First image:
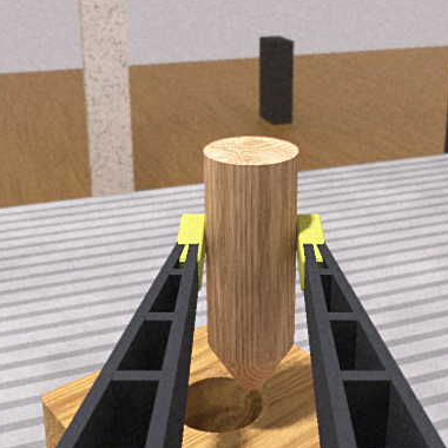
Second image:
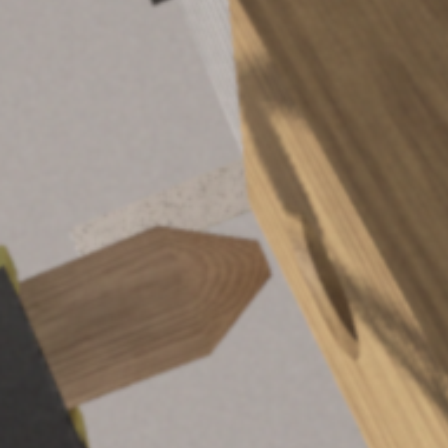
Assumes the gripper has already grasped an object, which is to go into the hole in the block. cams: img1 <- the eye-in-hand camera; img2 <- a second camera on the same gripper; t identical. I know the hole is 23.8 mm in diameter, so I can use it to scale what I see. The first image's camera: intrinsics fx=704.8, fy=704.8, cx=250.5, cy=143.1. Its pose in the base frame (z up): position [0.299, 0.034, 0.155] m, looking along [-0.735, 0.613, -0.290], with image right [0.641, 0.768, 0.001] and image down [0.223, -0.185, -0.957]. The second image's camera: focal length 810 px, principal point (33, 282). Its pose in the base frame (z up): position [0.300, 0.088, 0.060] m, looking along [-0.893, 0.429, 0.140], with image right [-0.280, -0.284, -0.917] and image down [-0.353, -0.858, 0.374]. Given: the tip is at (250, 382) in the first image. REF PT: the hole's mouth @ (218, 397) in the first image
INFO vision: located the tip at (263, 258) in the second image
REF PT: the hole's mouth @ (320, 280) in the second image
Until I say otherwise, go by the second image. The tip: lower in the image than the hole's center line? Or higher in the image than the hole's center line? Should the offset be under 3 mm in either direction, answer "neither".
Higher

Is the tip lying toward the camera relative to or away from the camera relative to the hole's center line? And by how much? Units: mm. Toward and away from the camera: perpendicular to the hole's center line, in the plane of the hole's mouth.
Toward, 7.2 mm

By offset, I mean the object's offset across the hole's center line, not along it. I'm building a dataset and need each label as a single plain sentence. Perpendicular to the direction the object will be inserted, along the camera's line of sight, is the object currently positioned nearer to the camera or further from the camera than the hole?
It is positioned nearer to the camera.
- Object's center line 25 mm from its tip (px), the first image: (250, 296)
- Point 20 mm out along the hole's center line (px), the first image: (217, 331)
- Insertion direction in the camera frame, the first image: [0.00, 0.96, 0.29]
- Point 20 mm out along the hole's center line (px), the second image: (203, 325)
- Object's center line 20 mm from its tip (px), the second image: (143, 305)
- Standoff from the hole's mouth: 7.7 mm
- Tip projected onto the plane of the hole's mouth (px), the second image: (311, 239)
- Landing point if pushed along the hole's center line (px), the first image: (250, 408)
